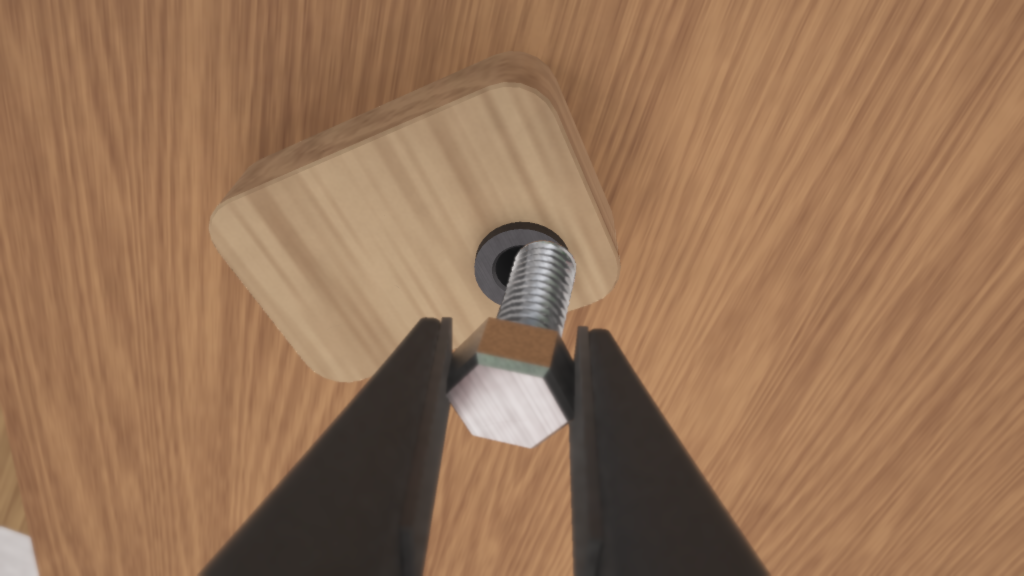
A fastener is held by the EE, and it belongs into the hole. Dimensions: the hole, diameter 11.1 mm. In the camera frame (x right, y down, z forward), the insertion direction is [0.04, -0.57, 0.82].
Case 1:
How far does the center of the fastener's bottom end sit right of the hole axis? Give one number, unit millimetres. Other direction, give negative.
+4
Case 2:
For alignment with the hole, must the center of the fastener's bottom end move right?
no
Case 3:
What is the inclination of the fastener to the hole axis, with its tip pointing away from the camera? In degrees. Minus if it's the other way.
-5
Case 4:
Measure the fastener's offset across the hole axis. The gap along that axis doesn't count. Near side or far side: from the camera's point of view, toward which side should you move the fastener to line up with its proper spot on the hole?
Far side
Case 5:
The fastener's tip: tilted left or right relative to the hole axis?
right
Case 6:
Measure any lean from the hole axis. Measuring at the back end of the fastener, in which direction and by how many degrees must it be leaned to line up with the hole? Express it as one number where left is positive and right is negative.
-9°
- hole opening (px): (522, 271)
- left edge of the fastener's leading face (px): (516, 260)
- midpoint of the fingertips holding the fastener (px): (512, 360)
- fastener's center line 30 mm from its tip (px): (506, 405)
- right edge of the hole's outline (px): (549, 272)
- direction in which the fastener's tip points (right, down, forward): [0.21, -0.62, 0.76]
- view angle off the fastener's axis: 38°
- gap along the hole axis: 26 mm
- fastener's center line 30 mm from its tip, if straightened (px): (545, 394)
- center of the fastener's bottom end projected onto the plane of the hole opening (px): (546, 189)
